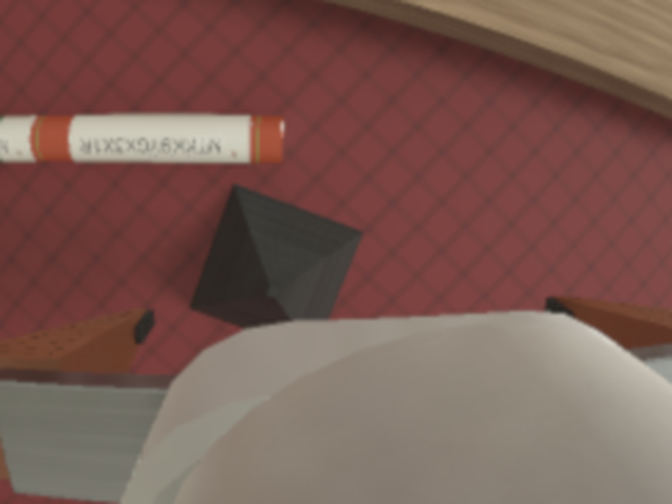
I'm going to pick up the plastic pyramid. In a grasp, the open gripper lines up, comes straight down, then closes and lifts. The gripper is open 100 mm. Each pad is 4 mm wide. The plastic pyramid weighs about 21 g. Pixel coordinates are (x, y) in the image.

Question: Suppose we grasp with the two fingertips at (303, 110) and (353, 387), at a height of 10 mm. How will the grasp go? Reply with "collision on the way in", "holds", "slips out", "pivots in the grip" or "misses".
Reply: slips out
